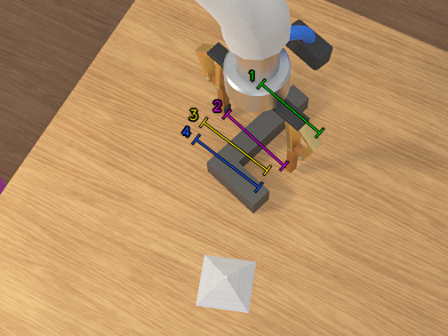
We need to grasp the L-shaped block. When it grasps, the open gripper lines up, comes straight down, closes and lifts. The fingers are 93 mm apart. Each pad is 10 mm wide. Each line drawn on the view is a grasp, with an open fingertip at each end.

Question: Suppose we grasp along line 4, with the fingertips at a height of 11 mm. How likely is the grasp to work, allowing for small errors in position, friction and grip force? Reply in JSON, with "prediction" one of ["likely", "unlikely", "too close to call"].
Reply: {"prediction": "unlikely"}
